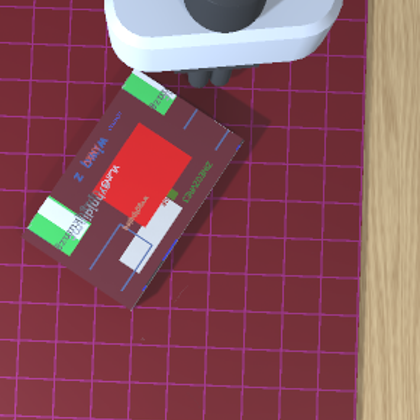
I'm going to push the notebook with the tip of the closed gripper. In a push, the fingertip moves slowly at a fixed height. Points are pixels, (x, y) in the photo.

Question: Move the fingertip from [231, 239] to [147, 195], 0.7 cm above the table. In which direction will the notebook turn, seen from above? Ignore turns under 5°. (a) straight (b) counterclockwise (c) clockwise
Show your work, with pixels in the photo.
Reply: In the photo, it goes mostly left.
The center of mass is at [132, 189].
The push's line passes through the center of mass.
Pushing left, through the center of mass, slides it with almost no turn.
Answer: a
